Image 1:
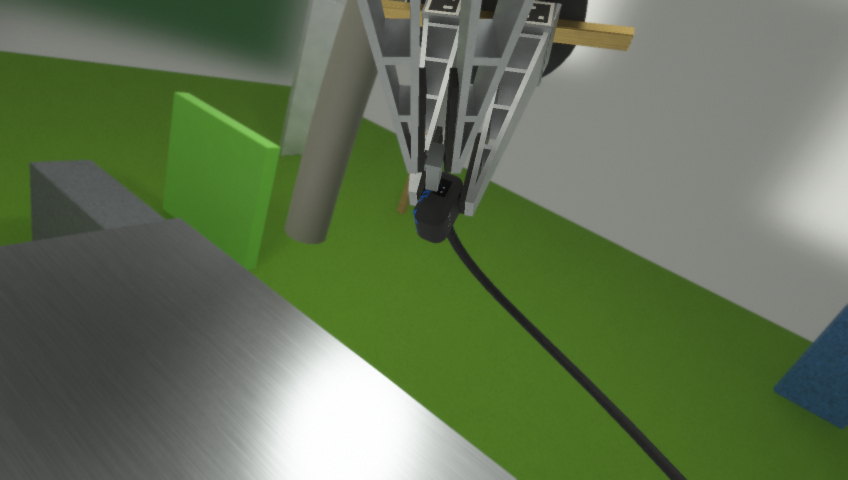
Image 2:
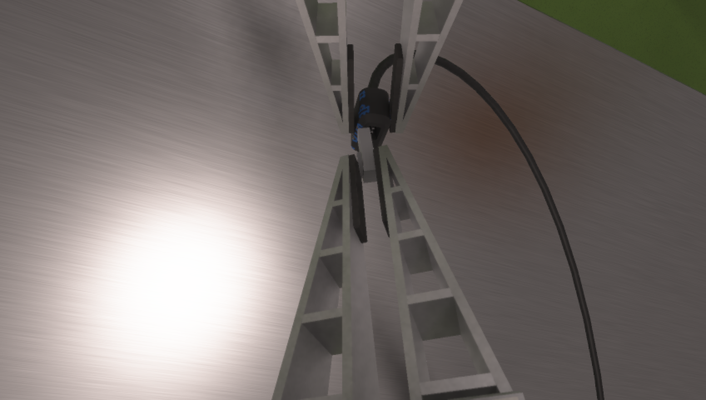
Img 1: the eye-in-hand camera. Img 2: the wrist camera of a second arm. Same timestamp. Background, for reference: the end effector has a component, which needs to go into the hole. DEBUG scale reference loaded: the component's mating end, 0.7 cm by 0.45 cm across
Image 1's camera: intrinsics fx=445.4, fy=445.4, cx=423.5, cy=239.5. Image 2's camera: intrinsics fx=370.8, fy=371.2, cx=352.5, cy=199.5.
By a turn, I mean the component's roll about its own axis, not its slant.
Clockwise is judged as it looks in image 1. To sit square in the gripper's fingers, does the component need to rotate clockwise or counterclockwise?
Counterclockwise
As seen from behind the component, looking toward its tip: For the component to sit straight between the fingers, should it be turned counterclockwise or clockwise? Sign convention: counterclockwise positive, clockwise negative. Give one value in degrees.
14
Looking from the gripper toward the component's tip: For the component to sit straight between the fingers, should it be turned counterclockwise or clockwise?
Counterclockwise
